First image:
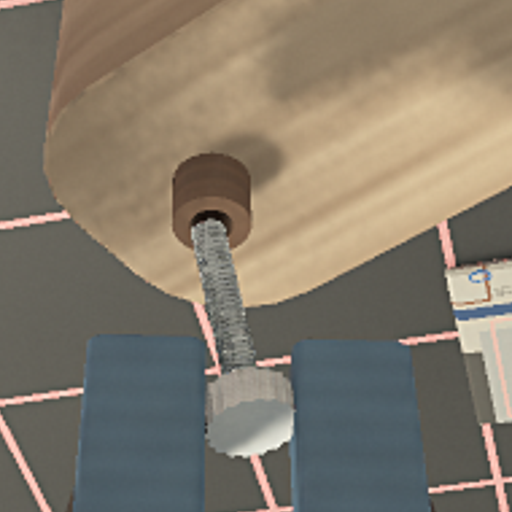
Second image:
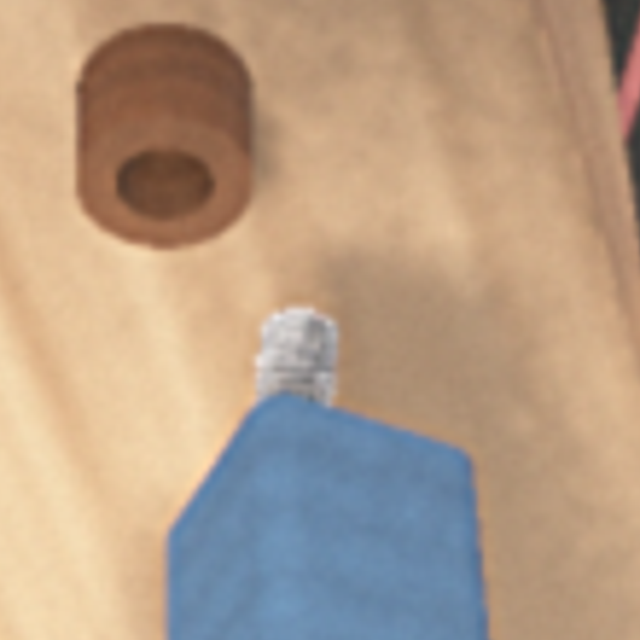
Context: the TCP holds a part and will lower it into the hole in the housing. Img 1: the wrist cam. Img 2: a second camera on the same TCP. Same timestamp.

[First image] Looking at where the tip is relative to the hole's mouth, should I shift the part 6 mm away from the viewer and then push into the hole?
No. Tilt the part's tail end 10° to the left and 3° toward the viewer, pivoting on its tip. Then make that move, and guide it straight in.
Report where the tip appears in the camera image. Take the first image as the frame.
[207, 231]
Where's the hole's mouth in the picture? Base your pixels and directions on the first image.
[211, 225]
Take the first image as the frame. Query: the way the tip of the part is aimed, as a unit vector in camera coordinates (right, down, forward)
[-0.15, -0.64, 0.75]
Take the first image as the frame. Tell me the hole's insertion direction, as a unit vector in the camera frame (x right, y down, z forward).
[0.02, -0.61, 0.79]
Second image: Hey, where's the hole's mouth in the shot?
[164, 184]
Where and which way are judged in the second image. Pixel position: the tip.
[301, 330]
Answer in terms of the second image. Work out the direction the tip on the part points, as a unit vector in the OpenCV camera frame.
[0.14, -0.72, 0.68]
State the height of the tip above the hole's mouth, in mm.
6
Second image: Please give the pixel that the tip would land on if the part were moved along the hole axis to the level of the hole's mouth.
[296, 219]
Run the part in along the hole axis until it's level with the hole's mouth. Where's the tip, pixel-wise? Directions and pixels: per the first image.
[208, 180]
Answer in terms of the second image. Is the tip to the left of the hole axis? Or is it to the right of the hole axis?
Right
